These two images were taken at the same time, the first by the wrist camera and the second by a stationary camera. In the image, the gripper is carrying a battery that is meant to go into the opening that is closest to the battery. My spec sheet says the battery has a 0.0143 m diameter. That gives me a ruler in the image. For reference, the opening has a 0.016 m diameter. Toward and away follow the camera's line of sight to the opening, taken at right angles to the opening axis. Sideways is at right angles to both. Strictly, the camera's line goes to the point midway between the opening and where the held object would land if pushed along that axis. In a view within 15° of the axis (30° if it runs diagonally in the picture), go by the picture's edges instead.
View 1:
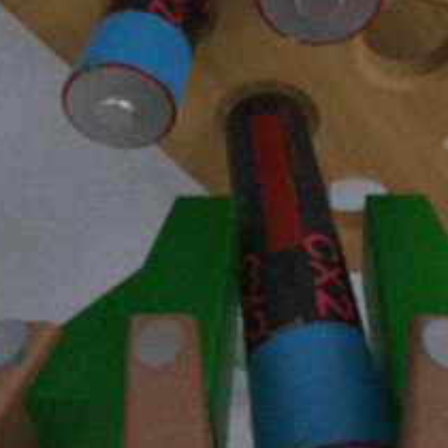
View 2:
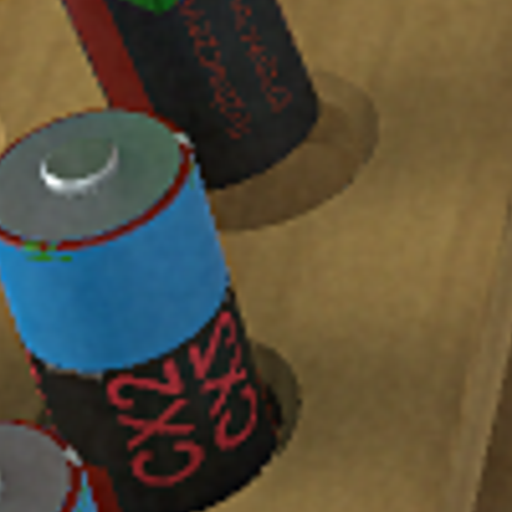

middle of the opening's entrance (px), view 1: (267, 120)
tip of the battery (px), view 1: (265, 122)
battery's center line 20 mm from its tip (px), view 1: (282, 219)
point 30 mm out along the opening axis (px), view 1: (257, 281)
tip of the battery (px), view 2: (230, 138)
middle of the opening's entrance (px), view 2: (254, 147)
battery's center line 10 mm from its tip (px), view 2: (184, 31)
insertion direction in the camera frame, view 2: [0.08, 0.81, 0.58]
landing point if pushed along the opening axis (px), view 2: (237, 162)
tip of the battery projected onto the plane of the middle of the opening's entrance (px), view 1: (265, 113)

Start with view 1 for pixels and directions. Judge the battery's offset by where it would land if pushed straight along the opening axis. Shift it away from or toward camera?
Away

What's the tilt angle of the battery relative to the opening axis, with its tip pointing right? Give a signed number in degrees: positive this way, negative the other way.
-10.0

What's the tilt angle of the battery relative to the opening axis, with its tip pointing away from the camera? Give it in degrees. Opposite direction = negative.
1.6

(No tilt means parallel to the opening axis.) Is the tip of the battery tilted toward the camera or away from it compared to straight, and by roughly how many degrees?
Away from the camera, 1.6°
